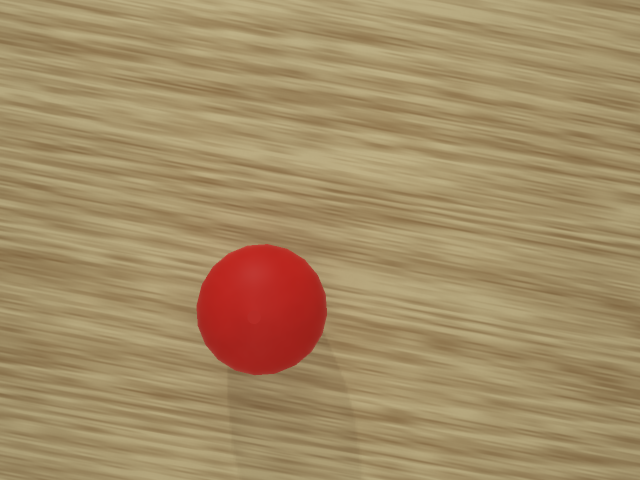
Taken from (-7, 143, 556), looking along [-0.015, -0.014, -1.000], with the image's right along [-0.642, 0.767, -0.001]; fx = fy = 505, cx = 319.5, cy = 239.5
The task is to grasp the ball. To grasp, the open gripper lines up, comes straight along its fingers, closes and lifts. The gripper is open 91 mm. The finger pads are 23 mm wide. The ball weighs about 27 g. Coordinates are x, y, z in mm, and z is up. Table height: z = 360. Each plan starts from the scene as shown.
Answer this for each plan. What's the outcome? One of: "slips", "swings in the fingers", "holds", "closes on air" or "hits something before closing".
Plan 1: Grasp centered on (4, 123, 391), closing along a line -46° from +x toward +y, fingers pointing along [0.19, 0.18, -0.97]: slips
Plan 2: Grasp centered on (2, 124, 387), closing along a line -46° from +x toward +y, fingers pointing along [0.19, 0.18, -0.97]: slips
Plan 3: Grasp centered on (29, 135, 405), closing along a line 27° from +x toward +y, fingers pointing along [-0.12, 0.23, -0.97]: closes on air
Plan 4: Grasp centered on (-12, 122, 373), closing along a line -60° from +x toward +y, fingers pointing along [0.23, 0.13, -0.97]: closes on air
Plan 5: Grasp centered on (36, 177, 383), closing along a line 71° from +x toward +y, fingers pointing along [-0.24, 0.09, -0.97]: hits something before closing
